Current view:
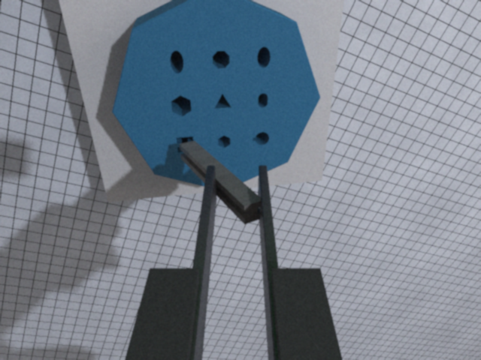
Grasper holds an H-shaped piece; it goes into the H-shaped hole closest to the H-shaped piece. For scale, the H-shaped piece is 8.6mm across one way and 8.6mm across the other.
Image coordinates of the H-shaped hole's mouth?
[185, 145]
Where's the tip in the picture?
[187, 149]
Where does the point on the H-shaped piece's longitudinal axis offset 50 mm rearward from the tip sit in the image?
[231, 191]
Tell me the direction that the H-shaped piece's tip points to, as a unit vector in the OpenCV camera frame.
[-0.48, -0.42, 0.77]
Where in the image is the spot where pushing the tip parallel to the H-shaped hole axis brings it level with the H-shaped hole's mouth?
[186, 140]
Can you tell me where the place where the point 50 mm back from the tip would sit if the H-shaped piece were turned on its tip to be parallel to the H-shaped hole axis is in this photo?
[193, 203]
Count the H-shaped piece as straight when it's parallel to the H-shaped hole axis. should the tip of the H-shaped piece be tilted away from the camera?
no
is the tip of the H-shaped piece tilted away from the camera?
yes
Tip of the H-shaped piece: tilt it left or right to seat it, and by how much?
Right by 20°
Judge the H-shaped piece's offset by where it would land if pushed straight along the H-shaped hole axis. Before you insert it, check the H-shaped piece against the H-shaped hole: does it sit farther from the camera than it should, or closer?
Closer
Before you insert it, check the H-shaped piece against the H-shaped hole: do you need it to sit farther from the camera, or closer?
Farther
